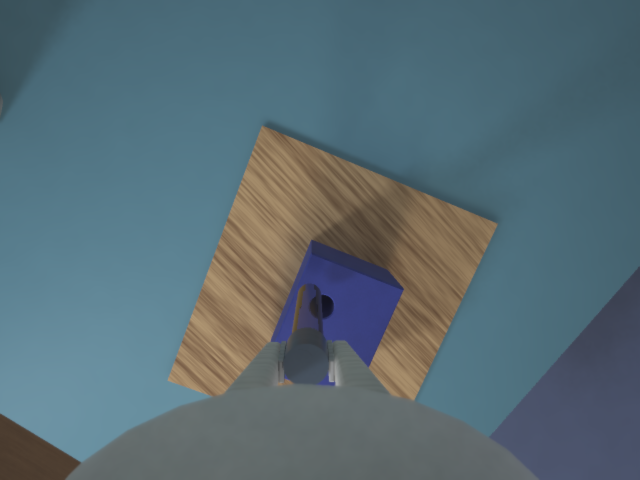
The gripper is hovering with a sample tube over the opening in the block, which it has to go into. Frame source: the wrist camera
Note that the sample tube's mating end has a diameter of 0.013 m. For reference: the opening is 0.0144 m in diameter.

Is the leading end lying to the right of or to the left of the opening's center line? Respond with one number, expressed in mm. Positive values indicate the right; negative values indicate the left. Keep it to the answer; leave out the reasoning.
-7
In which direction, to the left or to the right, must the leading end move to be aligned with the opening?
right
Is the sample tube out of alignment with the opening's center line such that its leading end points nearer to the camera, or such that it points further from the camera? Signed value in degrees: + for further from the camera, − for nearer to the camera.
0
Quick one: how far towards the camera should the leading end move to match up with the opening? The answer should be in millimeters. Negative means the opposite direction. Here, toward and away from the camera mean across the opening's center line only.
-11
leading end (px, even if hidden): (309, 294)
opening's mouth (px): (322, 306)
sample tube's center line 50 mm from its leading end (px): (307, 329)
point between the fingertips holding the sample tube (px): (306, 350)
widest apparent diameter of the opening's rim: 24 px
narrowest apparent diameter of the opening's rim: 23 px
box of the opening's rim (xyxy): [309, 294, 334, 318]
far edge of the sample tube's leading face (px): (309, 304)
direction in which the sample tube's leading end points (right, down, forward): [-0.01, -0.15, 0.99]
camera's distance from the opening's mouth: 22.6 cm
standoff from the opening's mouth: 10 mm
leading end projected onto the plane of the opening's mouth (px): (309, 289)
